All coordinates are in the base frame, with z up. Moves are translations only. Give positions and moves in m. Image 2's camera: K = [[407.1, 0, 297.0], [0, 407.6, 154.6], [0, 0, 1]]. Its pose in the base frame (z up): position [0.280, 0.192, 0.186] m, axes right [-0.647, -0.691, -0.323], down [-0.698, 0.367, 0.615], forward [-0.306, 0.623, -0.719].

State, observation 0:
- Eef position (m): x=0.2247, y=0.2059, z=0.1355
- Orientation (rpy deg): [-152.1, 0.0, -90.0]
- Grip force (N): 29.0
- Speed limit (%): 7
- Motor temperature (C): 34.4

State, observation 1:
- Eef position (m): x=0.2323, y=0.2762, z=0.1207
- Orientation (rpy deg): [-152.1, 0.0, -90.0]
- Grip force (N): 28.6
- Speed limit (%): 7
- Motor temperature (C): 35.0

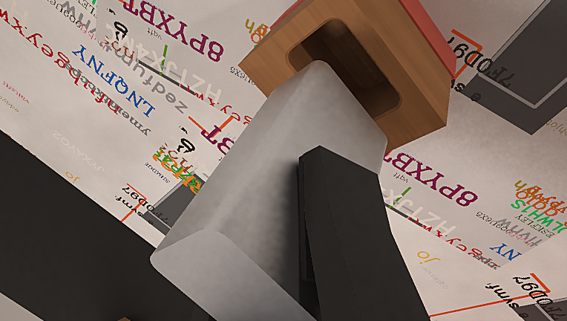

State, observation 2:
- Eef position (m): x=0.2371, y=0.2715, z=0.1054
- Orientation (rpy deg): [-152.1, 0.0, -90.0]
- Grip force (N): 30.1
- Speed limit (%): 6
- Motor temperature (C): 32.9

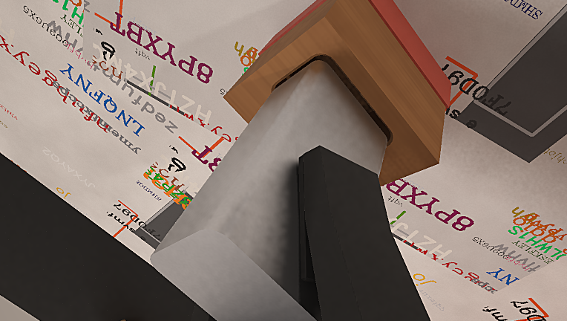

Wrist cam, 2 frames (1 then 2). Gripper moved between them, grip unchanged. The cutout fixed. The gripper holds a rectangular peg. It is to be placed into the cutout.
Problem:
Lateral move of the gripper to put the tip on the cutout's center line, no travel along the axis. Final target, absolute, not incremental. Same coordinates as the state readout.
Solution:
x=0.2371, y=0.2712, z=0.1054
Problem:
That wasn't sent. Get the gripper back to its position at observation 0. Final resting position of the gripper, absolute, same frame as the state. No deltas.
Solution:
x=0.2247, y=0.2059, z=0.1355
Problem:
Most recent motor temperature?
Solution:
32.9 C
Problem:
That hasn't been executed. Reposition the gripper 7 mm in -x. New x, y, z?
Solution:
x=0.2301, y=0.2715, z=0.1054
